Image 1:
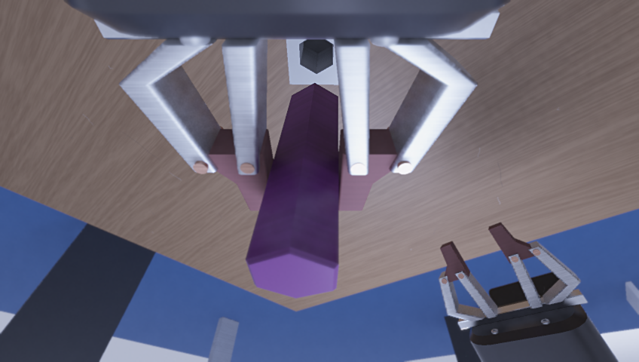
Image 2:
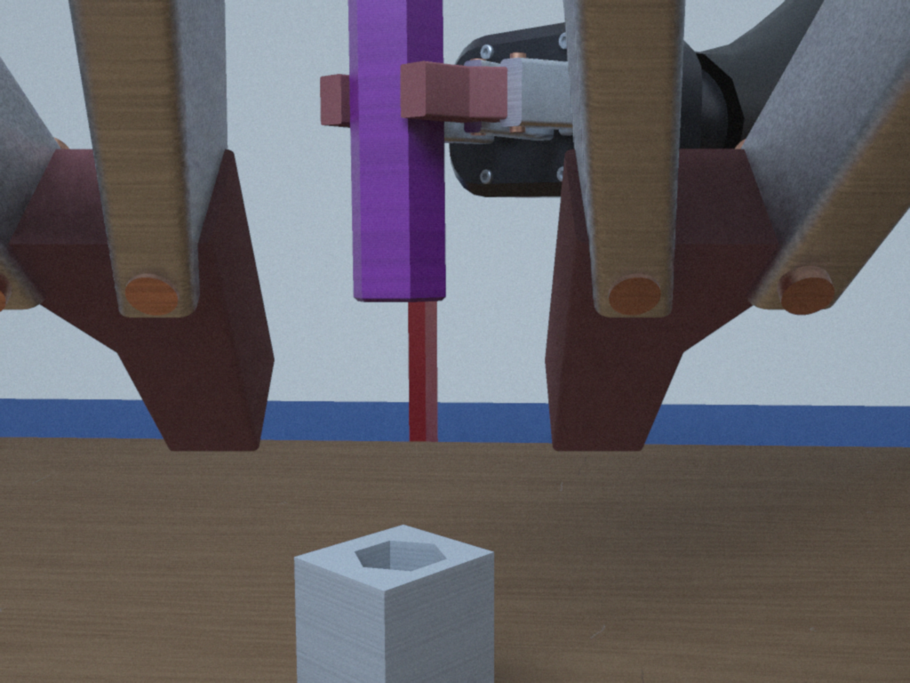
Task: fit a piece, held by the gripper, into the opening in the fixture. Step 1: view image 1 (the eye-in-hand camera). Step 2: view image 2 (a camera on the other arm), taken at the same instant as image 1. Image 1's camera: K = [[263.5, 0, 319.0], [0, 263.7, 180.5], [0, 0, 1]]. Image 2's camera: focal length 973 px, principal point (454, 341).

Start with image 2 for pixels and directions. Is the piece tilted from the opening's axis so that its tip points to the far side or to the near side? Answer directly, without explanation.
near side
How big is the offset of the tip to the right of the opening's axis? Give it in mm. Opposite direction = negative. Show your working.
Tip at (399, 301), opening at (400, 555)
Gap along the axis ≈ 78.0 mm
Pushed straight in, it lands at (401, 556)
Its miss has a component of 1.8 px right
Scale that way ≈ 3.28 px/mm
Offset = 1.8 / 3.28 = 0.5 mm
Final answer: 0.5
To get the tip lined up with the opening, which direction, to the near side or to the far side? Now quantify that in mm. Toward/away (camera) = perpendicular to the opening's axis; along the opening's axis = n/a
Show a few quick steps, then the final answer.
Image 2: tip at (399, 301), opening at (400, 555)
Image 1: tip at (315, 107), opening at (316, 54)
Let g be the gap along the axis, d the offset away from image 2's camera, and s the offset to the right in image 2
s ≈ 0.6 mm
In image 2 it looks 73.4 mm out along the axis: 0.95 g + 0.32 d = 73.4
In image 1 it looks 1.6 mm across the axis (right is positive): -0.79 d + 0.61 s = 1.6
Solving: g = 77.8 mm, d = -1.6 mm
Final answer: 1.6 mm to the far side
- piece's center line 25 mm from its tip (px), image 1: (312, 132)
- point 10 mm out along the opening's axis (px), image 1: (316, 59)
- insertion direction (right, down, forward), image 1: [0.02, -0.70, 0.71]
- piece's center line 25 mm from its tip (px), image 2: (398, 216)
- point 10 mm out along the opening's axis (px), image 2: (399, 523)
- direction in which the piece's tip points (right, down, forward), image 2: [0.01, 1.00, 0.07]
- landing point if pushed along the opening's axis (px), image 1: (318, 55)
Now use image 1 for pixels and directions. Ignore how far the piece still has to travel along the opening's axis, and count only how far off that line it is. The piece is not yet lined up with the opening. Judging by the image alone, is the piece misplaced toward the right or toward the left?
Toward the right
